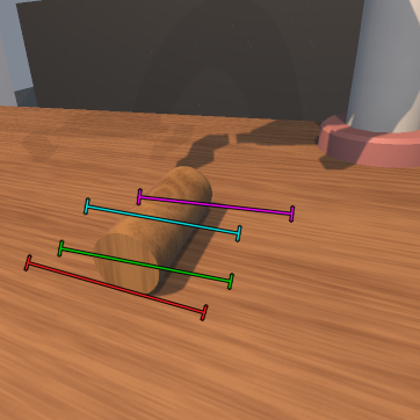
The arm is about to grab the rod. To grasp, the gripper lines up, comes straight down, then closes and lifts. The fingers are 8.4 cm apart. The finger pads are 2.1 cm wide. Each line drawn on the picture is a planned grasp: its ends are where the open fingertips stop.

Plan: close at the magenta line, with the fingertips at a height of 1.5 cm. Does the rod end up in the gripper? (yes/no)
yes
